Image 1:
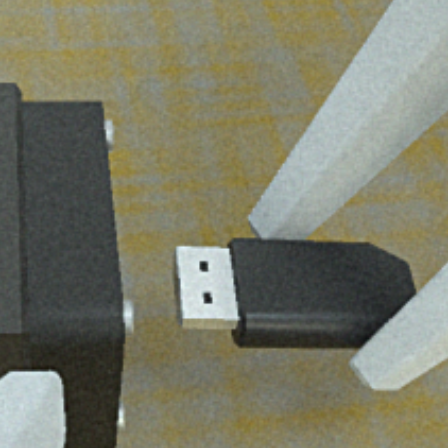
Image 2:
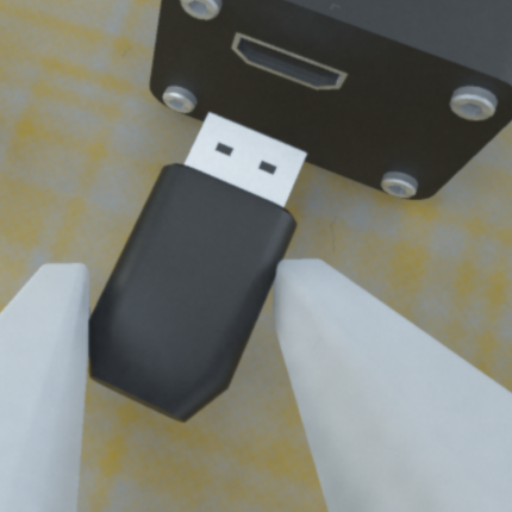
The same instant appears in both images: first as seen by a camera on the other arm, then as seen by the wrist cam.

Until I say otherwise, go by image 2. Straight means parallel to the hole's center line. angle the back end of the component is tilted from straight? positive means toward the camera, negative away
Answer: -3.0°
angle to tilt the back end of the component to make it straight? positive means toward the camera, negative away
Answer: +3.0°
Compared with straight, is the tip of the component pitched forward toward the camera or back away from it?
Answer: The tip is pitched forward toward the camera.
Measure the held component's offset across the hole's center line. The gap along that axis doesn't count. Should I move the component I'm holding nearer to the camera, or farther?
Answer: I should move it nearer.
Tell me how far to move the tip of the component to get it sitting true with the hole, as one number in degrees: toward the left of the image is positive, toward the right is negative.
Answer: 2.2°
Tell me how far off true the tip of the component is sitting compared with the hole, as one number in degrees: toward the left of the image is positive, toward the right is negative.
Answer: -2.2°
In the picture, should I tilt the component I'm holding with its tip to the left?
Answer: Yes
